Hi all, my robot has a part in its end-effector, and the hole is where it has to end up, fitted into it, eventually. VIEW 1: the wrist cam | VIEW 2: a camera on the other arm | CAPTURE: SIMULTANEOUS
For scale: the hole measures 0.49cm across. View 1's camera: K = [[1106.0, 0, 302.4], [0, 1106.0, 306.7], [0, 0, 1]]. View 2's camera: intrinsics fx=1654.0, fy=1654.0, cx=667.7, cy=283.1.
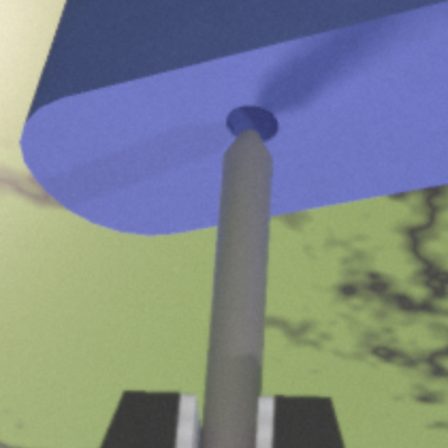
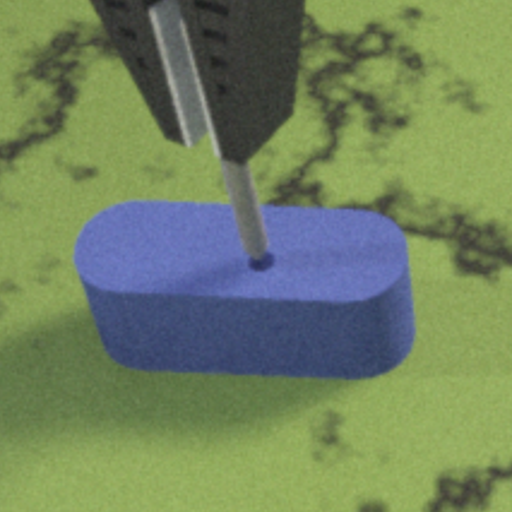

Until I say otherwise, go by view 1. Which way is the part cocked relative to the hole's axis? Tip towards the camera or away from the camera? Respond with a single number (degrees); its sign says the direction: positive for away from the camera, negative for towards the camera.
-2

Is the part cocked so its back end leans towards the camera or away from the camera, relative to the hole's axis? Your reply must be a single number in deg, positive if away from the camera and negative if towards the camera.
2

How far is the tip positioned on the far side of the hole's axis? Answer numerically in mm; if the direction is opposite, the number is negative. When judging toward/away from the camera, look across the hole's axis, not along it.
0

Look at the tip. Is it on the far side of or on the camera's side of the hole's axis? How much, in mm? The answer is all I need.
0 mm

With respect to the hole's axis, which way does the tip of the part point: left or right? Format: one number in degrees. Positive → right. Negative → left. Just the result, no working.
-6

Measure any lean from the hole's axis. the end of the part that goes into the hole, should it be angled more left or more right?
right
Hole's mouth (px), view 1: (252, 124)
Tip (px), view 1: (249, 135)
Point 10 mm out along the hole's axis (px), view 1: (237, 208)
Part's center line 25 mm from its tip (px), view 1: (233, 380)
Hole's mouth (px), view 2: (260, 260)
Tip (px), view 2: (258, 255)
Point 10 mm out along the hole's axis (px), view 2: (253, 223)
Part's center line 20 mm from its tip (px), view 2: (237, 171)
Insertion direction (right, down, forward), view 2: [-0.05, 0.63, 0.77]
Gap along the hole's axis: 2 mm
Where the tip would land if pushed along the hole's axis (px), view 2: (259, 262)
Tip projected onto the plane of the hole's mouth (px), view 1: (252, 121)
